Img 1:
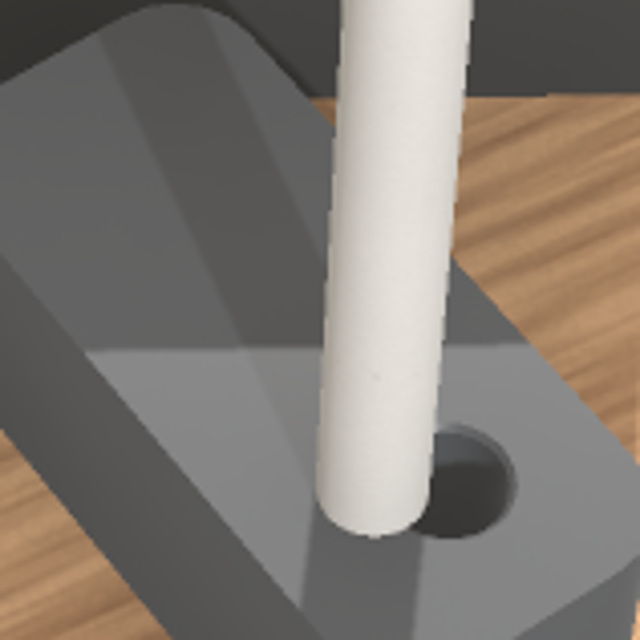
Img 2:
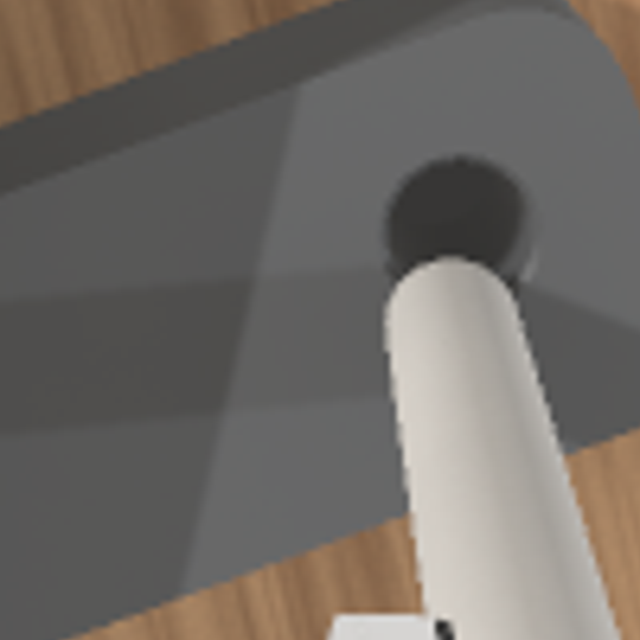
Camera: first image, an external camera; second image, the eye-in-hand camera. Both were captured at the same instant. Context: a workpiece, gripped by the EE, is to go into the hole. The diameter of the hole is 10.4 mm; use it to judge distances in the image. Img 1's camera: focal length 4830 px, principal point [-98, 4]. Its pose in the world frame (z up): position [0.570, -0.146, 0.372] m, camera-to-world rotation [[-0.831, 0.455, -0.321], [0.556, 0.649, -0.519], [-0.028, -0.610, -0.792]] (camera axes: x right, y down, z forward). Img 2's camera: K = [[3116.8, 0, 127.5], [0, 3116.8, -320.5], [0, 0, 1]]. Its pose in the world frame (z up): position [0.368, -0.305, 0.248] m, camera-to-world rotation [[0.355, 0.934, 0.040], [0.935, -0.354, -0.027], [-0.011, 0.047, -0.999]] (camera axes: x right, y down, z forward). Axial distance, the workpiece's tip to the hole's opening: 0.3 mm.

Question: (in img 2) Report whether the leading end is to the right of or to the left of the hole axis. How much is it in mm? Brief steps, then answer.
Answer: Leading end at [451, 325], hole at [461, 235]
Gap along the axis ≈ 0.3 mm
Pushed straight in, it lands at [451, 323]
Its miss has a component of 9.4 px to the left
Scale that way ≈ 14.12 px/mm
Offset = 9.4 / 14.12 = 0.7 mm
Final answer: 0.7 mm left
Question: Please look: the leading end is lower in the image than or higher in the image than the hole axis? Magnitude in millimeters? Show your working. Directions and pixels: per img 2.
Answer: Leading end at [451, 325], hole at [461, 235]
Gap along the axis ≈ 0.3 mm
Pushed straight in, it lands at [451, 323]
Its miss has a component of 88.0 px toward the bottom of the picture
Scale that way ≈ 13.96 px/mm
Offset = 88.0 / 13.96 = 6.3 mm
Final answer: 6.3 mm lower
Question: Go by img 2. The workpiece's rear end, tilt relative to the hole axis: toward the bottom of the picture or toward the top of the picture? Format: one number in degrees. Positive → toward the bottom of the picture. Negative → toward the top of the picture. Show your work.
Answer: Leading end at [451, 325]
50 mm back along its center line: [503, 554]
If it were straight, that would be at [536, 556]
The difference has a component of 2.0 px toward the top of the picture
At about 17.98 px/mm, that's 2.0 / 17.98 = 0.1 mm
Its rear end leans asin(0.1 / 50) = 0° that way
Final answer: 0
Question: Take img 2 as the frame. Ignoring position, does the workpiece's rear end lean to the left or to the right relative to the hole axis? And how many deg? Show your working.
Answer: Leading end at [451, 325]
50 mm back along its center line: [503, 554]
If it were straight, that would be at [536, 556]
The difference has a component of 33.4 px to the left
At about 18.27 px/mm, that's 33.4 / 18.27 = 1.8 mm
Its rear end leans asin(1.8 / 50) = 2° that way, so its leading end points to the right
Final answer: 2 deg left
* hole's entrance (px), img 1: [447, 481]
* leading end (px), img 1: [372, 488]
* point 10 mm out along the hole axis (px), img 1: [454, 416]
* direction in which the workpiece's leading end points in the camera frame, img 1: [0.03, 0.64, 0.77]
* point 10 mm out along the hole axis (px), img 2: [475, 269]
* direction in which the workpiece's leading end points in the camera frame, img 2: [0.05, -0.04, 1.00]
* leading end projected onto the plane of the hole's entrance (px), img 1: [372, 490]
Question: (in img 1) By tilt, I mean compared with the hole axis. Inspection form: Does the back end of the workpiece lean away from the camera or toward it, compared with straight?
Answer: The back end leans 2° away from the camera.
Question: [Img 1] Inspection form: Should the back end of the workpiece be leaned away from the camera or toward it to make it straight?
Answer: The back end should be leaned 2° toward the camera.
